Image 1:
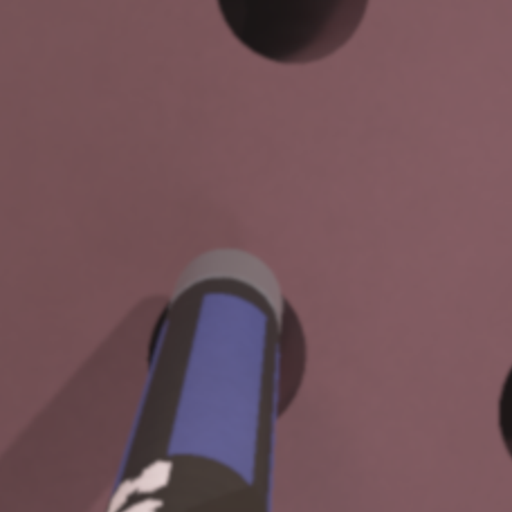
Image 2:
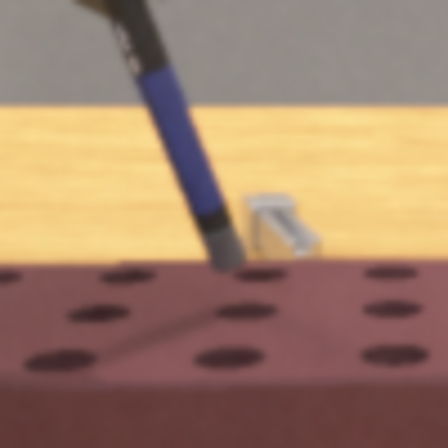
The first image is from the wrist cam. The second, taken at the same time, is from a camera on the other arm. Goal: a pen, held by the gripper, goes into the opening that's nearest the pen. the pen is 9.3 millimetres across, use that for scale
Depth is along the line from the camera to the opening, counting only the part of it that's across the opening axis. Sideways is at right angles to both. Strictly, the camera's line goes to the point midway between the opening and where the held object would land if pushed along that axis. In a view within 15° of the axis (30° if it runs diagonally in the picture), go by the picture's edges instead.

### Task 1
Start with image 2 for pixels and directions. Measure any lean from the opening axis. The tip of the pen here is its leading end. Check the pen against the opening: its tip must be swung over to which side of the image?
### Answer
Left

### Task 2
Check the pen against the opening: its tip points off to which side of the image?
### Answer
Right

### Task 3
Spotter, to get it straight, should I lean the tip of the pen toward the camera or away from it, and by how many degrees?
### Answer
Toward the camera, 10°

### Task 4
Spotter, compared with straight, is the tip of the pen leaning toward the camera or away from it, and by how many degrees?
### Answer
Away from the camera, 10°

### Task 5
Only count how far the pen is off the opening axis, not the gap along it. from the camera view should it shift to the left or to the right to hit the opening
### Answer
to the right

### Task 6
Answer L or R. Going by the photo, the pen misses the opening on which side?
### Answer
L

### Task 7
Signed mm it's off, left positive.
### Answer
3 mm

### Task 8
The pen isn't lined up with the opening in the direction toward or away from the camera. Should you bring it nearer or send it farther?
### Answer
Nearer

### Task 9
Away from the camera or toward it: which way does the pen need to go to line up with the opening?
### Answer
toward

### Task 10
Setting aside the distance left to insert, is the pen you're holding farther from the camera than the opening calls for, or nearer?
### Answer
Farther
